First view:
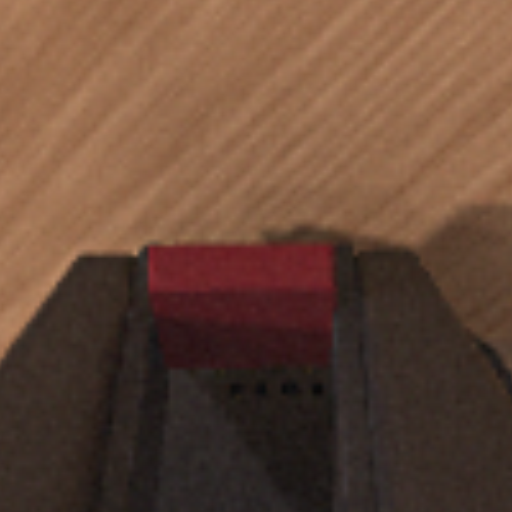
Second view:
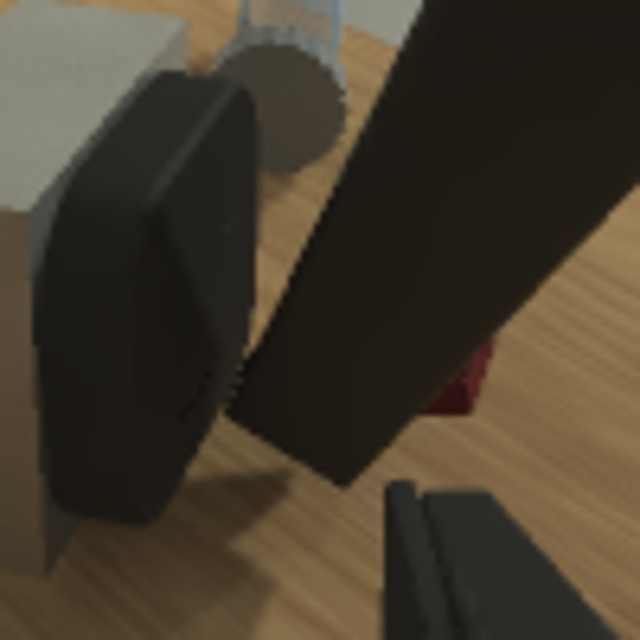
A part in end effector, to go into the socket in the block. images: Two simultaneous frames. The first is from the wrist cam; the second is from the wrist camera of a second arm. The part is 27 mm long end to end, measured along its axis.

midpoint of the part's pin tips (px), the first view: (250, 369)
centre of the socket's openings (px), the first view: (290, 388)
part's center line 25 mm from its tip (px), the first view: (242, 274)
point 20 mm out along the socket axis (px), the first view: (290, 257)
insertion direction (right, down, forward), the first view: [0.00, 0.74, 0.68]
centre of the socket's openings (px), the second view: (200, 388)
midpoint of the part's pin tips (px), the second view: (237, 376)
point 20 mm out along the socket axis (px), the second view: (384, 423)
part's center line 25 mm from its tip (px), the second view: (464, 363)
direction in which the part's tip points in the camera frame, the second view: [-0.91, 0.12, 0.40]
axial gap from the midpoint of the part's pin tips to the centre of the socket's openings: 3 mm
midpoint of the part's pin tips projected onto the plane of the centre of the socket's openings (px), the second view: (210, 371)
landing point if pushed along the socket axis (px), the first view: (251, 388)

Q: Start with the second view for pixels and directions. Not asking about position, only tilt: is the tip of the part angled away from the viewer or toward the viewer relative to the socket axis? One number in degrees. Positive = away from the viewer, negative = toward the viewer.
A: 9

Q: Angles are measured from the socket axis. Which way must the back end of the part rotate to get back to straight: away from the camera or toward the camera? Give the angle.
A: Away from the camera, 9°

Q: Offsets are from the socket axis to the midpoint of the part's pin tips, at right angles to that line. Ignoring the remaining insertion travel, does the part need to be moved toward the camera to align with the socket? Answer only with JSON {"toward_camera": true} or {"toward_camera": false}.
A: {"toward_camera": true}

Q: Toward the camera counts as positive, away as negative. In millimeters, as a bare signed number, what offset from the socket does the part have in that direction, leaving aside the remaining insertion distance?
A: -3

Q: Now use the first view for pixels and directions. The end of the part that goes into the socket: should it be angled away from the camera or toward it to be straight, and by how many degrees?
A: Toward the camera, 15°

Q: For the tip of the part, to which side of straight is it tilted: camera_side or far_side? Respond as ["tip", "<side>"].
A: ["tip", "far_side"]
